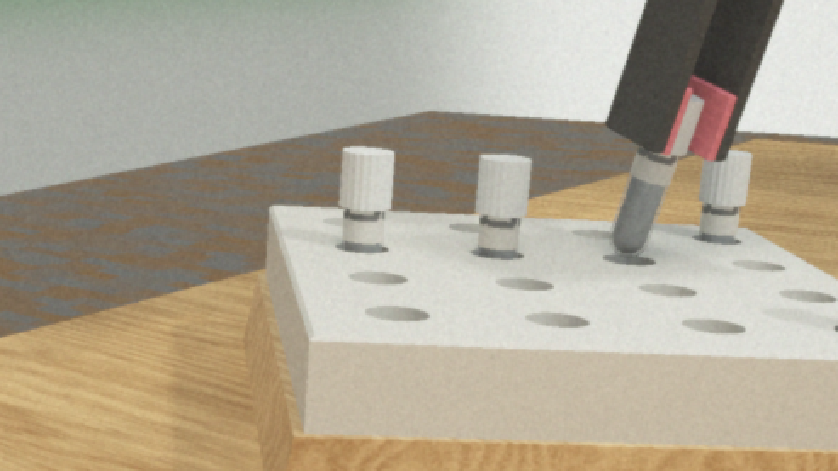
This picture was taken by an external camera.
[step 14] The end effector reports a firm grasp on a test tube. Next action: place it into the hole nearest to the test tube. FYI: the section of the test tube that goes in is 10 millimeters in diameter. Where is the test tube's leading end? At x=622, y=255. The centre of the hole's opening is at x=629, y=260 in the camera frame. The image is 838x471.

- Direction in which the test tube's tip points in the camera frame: [-0.26, 0.88, 0.38]
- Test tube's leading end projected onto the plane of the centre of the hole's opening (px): x=622, y=258

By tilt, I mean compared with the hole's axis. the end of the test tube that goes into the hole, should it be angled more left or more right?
right

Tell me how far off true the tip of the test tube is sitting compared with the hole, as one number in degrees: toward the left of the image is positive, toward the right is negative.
12°
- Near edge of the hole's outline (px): x=628, y=265
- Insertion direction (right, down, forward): [-0.07, 0.95, 0.29]
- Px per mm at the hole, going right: 4.1

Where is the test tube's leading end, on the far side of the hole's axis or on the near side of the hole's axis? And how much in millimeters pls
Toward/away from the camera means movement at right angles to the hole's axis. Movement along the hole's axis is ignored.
Hard to tell from this view: somewhere between 1.0 mm to the near side and 9.0 mm to the far side. I'd look again from closer, or from another side.
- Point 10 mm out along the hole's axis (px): x=633, y=220

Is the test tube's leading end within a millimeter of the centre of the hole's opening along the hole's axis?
Yes
